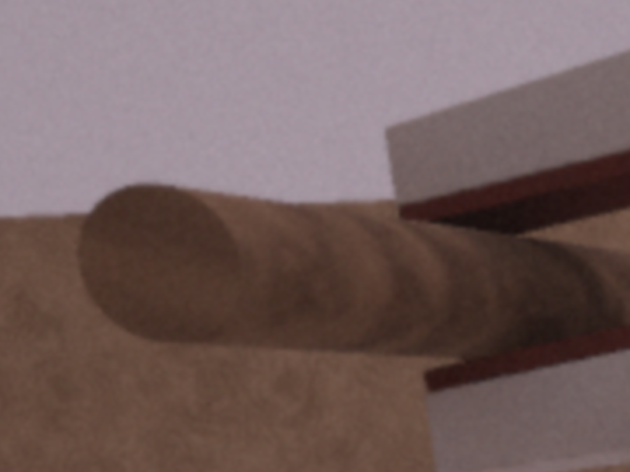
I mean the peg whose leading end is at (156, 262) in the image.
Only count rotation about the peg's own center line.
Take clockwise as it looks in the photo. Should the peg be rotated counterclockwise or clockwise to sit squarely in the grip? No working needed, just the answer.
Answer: Counterclockwise
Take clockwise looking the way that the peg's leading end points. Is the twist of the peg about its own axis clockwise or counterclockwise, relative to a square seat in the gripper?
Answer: Counterclockwise
